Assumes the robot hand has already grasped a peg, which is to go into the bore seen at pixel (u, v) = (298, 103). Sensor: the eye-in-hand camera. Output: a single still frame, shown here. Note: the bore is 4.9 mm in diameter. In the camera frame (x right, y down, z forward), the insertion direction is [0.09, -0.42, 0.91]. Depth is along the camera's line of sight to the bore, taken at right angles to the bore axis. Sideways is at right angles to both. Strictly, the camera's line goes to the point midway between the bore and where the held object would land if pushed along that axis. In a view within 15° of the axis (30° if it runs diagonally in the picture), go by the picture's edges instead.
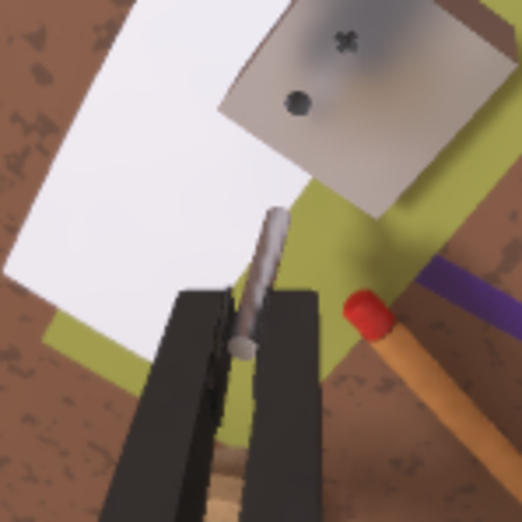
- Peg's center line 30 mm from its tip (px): [245, 339]
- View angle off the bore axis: 28.4°
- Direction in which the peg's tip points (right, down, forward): [0.04, -0.42, 0.91]
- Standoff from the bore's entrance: 19.6 mm
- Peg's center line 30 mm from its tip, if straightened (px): [235, 338]
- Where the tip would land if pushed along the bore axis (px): [299, 157]

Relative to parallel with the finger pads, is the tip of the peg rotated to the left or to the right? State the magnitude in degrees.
Right, 4.1°

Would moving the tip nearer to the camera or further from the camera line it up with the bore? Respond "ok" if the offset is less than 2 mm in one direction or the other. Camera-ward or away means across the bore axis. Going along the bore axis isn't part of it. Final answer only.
Nearer

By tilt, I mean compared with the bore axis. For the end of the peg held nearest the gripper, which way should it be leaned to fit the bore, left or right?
left
